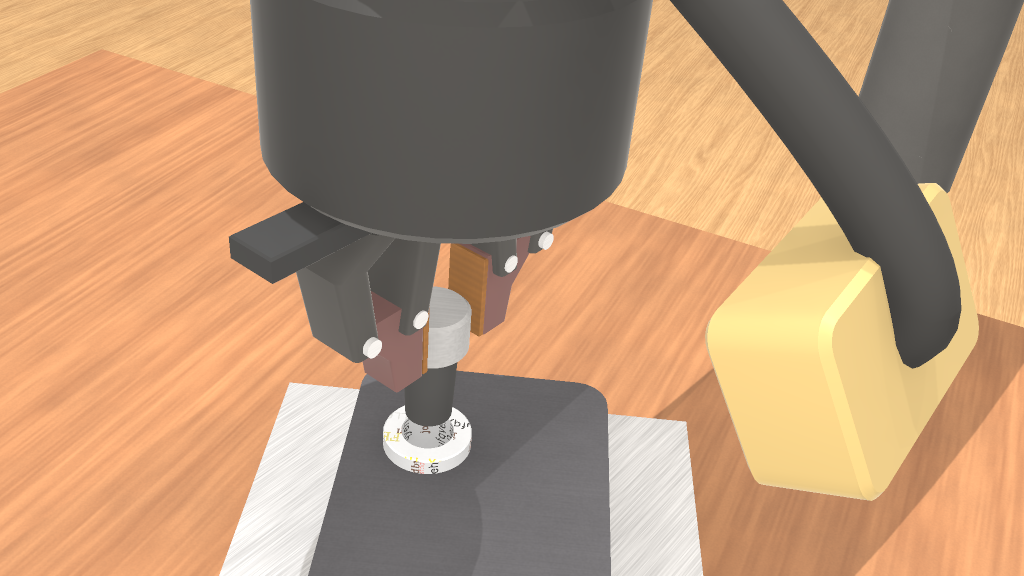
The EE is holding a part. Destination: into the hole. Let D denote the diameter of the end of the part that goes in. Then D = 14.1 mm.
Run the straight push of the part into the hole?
Yes. It's lined up and straight, so push it straight in.
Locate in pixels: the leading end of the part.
(428, 410)
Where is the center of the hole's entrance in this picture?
(427, 429)
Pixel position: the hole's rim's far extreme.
(428, 412)
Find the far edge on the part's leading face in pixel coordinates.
(429, 395)
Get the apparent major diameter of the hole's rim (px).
53
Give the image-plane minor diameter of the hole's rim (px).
36
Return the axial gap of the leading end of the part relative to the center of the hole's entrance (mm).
7.1
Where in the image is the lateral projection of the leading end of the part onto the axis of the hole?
(428, 410)
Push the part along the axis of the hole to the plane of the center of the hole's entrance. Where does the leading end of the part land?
(427, 429)
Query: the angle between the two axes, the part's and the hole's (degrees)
0
